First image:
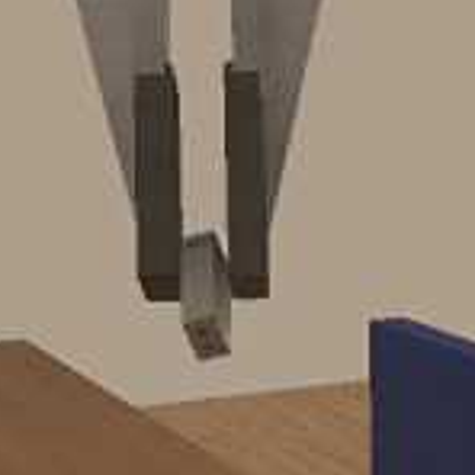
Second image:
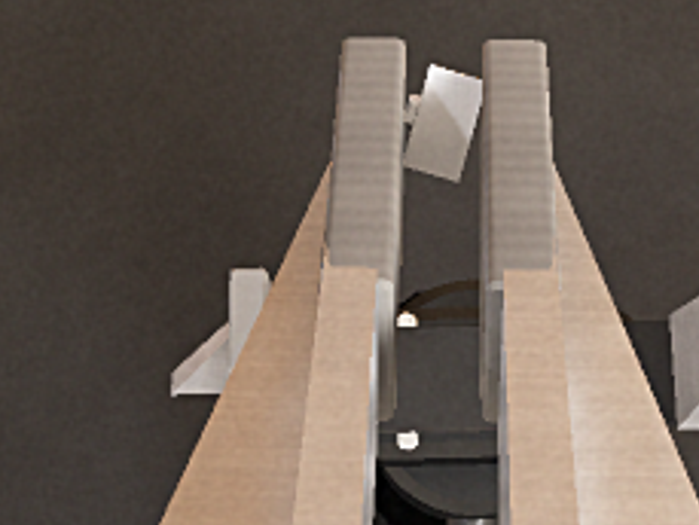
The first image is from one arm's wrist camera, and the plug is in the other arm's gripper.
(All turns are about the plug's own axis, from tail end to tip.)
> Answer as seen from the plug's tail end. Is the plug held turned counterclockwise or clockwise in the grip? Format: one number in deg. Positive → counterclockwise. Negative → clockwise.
-15

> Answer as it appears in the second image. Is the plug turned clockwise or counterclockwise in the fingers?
clockwise

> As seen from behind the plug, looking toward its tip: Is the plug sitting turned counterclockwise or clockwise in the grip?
clockwise

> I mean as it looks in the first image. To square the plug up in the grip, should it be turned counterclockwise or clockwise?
clockwise
